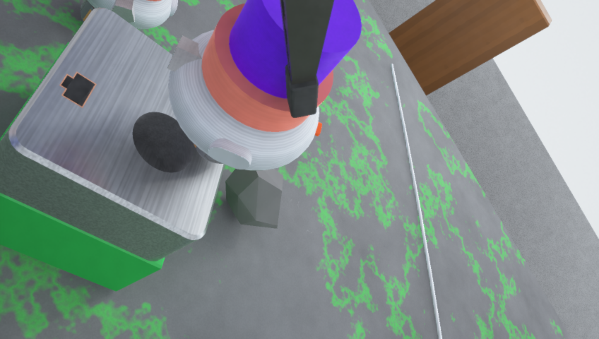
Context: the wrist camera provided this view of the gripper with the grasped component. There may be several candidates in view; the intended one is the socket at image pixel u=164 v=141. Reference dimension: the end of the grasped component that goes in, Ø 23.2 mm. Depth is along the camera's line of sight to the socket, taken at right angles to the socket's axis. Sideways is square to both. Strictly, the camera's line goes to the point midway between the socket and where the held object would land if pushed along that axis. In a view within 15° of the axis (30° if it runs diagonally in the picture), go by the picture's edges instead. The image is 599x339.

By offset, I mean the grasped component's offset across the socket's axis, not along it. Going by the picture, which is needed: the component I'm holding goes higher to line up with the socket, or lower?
higher
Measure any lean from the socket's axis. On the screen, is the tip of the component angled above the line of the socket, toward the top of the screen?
No
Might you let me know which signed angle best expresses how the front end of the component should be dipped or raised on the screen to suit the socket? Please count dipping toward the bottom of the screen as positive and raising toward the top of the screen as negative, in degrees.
-11°
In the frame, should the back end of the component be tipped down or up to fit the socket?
down
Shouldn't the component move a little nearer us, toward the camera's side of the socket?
Yes
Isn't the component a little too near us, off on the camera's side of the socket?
No
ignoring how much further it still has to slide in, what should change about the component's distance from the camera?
make it closer
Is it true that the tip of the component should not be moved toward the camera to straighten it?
No
